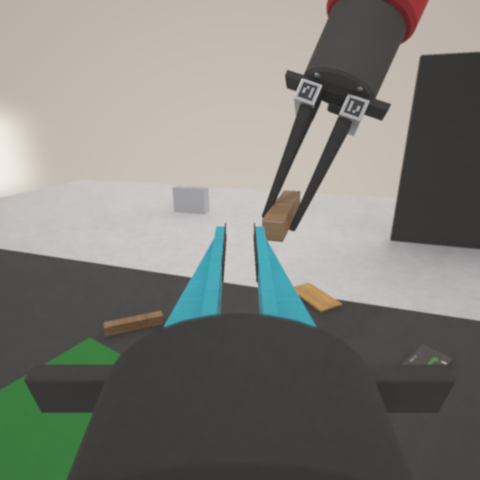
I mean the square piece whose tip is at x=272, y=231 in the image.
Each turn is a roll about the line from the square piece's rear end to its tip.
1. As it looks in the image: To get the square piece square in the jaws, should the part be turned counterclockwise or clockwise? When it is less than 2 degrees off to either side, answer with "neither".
clockwise

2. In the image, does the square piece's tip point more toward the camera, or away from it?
toward
